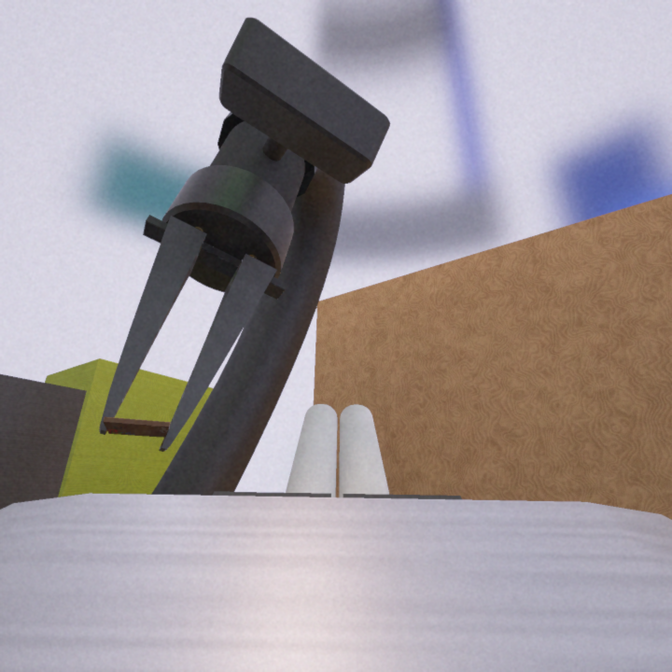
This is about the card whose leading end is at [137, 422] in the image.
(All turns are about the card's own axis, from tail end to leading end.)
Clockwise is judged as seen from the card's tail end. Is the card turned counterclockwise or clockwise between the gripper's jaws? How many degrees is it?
clockwise, 13°
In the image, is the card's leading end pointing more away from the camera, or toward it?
toward
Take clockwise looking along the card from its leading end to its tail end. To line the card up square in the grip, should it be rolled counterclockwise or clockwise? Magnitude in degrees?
clockwise, 13°
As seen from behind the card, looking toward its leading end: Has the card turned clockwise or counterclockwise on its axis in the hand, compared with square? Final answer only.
clockwise
